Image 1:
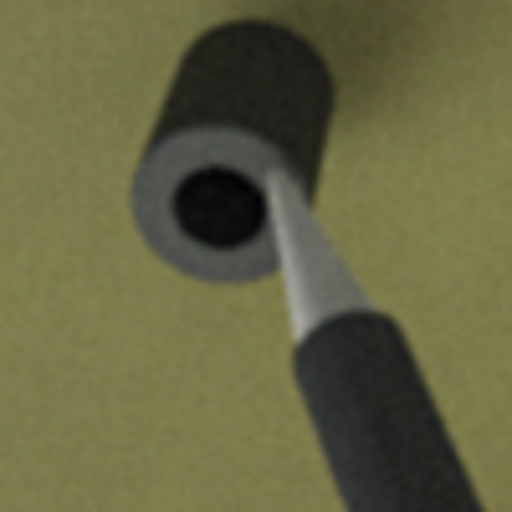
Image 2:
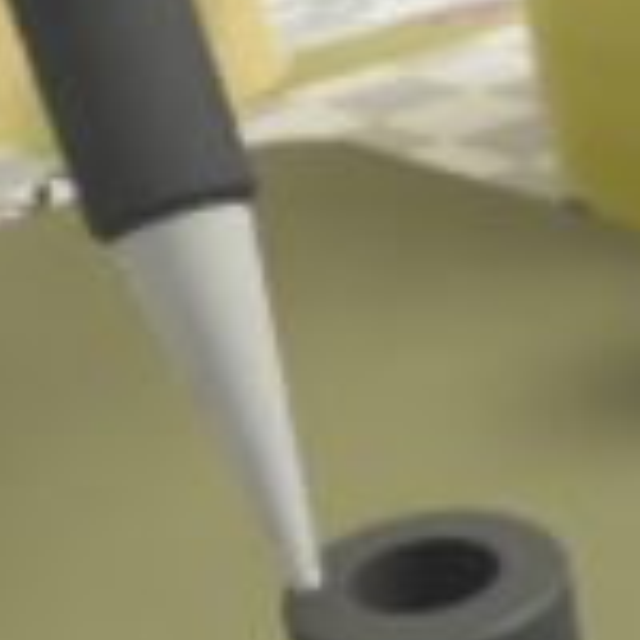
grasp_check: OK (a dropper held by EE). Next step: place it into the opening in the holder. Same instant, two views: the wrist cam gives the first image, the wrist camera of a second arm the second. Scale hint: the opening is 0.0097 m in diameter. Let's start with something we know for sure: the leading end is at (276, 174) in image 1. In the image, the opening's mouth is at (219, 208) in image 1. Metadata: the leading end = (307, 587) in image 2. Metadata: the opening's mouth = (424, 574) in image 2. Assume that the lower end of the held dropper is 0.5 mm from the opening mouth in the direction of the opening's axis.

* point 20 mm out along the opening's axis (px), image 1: (187, 318)
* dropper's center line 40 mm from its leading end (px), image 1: (406, 491)
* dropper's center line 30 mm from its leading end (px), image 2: (140, 111)
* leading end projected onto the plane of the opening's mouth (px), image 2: (309, 595)
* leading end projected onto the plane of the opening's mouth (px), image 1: (276, 171)
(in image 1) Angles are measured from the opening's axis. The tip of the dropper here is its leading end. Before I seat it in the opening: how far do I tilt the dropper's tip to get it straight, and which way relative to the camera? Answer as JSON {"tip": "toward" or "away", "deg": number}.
{"tip": "away", "deg": 9}
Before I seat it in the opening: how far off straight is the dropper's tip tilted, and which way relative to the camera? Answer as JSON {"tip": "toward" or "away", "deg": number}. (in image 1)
{"tip": "toward", "deg": 9}
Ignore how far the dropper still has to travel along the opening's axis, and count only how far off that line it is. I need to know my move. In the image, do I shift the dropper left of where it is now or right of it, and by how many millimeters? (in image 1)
Left of it, 4.4 mm
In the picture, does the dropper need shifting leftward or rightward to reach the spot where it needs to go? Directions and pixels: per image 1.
It needs shifting leftward.
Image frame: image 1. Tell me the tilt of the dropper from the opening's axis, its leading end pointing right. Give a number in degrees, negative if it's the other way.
-24
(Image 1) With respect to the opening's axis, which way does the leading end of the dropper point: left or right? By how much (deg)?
left, 24°
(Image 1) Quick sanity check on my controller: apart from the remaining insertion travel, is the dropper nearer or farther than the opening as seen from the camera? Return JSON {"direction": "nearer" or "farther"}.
{"direction": "nearer"}
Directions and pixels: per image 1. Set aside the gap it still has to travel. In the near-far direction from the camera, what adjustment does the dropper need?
Move it farther from the camera.
